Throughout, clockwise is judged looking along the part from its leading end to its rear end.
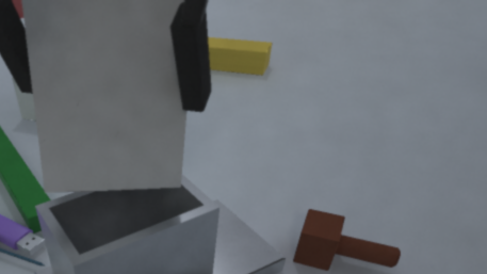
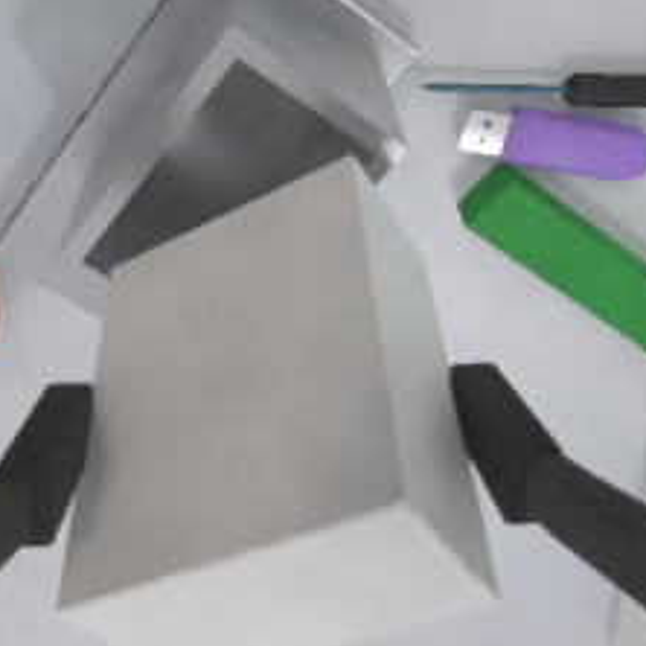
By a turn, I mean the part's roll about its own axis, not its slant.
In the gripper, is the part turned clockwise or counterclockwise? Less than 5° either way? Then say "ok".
clockwise
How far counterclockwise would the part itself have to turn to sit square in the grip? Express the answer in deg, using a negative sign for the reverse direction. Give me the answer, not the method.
+29
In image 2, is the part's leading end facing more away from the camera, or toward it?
away
